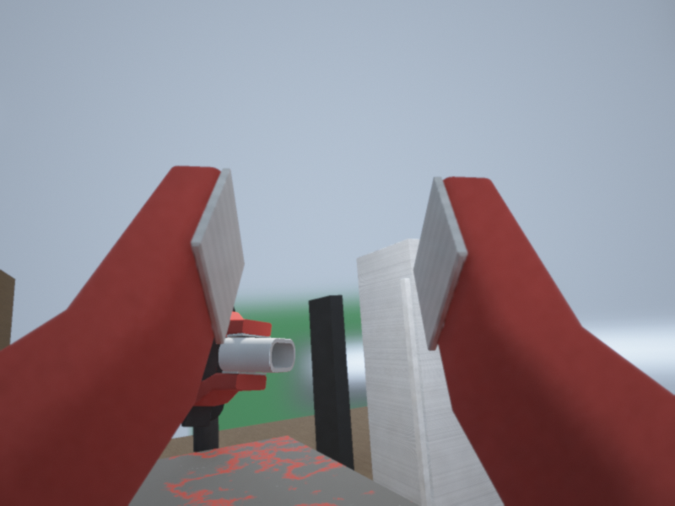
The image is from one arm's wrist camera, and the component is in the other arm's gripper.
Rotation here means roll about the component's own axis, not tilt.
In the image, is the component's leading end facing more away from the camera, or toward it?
toward
